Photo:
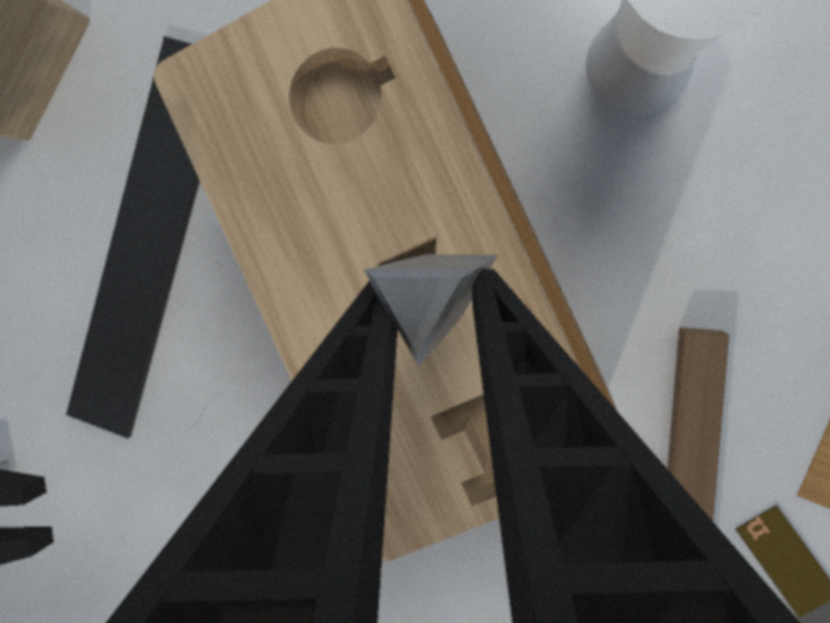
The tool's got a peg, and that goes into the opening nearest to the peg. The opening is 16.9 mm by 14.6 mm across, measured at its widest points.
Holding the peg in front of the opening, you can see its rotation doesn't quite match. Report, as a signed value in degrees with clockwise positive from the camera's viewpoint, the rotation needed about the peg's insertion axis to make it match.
-25.0 degrees
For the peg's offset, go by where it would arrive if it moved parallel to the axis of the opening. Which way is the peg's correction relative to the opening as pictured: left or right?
Left
